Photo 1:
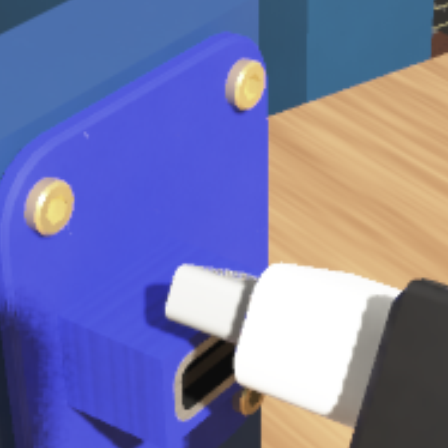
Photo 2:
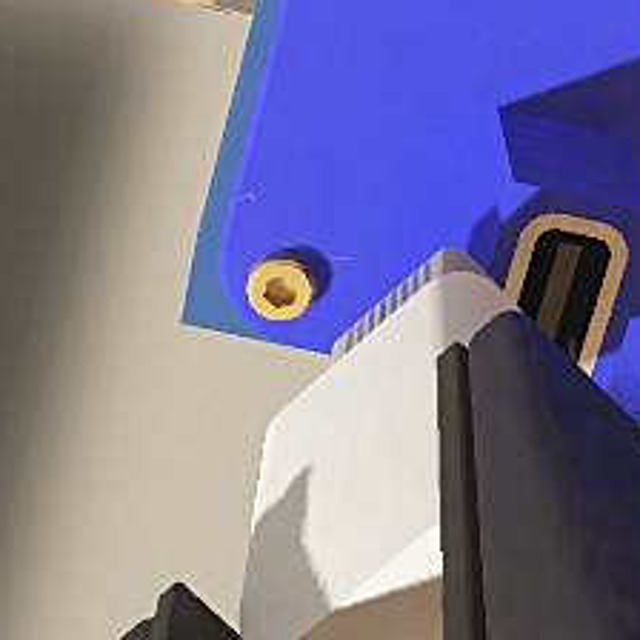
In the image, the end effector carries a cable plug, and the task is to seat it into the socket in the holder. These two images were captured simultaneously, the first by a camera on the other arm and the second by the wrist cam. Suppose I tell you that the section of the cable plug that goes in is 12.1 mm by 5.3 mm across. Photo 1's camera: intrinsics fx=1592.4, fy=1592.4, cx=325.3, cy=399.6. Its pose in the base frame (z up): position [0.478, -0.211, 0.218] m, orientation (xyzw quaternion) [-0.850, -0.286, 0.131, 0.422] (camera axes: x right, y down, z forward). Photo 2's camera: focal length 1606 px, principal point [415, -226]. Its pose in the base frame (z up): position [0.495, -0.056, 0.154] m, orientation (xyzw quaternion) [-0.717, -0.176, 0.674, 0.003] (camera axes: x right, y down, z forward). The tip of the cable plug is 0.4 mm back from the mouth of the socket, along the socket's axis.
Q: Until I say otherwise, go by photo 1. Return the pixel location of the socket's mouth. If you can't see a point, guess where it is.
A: [220, 361]

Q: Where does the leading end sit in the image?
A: [204, 294]

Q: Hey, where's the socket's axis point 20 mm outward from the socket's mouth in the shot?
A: [392, 434]

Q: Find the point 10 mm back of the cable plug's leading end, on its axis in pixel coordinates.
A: [292, 325]

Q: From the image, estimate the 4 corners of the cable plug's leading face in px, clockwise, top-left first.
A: [175, 262], [246, 272], [231, 324], [160, 318]

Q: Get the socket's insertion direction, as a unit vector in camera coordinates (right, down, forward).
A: [-0.83, -0.35, 0.43]

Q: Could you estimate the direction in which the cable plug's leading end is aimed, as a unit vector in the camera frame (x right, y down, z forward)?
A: [-0.83, -0.32, 0.46]

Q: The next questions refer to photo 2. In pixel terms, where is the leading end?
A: [414, 318]

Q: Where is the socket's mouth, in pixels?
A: [554, 311]

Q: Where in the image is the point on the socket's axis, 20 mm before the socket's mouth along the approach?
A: [597, 494]

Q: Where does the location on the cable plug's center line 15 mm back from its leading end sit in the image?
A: [414, 447]

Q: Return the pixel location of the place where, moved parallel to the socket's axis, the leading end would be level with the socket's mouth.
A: [414, 315]

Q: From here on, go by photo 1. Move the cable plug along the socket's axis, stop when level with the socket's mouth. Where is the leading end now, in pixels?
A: [201, 293]

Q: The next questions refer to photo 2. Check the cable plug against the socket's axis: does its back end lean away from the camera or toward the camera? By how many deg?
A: 1° toward

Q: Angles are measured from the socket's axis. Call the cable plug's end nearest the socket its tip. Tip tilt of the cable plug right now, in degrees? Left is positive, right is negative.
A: -2°

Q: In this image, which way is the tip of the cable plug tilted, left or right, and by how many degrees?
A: Right, 2 degrees

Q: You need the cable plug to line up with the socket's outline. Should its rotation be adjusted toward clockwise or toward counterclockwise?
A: It should be adjusted toward counterclockwise.

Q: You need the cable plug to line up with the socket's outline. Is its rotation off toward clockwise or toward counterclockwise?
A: It's off toward clockwise.

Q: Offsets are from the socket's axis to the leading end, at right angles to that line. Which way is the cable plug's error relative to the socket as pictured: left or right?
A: Left

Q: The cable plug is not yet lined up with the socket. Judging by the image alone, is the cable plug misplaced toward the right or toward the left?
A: Toward the left

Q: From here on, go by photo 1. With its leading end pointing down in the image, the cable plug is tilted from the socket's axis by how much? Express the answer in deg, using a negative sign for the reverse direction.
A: +2

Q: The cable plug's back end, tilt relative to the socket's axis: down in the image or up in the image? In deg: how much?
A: 2° up
